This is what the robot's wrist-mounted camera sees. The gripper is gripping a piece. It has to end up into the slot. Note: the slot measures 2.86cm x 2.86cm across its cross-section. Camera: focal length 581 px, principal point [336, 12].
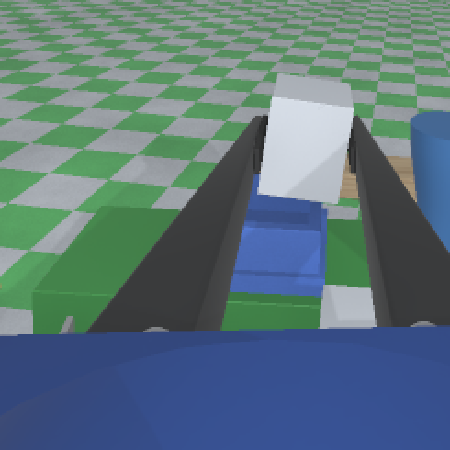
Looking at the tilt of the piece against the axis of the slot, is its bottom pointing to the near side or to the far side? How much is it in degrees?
1 deg to the far side

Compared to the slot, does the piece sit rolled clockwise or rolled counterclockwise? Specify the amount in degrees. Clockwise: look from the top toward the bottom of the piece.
2 deg counterclockwise

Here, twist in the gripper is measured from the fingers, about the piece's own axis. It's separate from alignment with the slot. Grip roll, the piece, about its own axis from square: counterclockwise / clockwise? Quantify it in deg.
0 deg

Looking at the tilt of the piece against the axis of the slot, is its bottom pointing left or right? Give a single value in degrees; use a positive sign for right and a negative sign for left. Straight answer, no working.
-6

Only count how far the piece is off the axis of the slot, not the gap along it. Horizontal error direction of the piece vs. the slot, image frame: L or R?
R

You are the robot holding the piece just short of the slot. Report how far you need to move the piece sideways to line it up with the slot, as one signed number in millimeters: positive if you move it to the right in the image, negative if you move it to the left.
-10.2 mm

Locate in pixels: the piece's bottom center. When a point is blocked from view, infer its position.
[299, 180]

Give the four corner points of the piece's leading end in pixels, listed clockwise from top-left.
[264, 159], [335, 168], [337, 204], [257, 194]

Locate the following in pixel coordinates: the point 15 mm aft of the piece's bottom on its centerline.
[306, 135]

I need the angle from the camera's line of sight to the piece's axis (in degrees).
63

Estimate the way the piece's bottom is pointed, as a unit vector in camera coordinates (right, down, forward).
[-0.16, 0.97, 0.18]

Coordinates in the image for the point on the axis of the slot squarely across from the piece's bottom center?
[266, 178]

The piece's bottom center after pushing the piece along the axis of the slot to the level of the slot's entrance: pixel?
[298, 199]
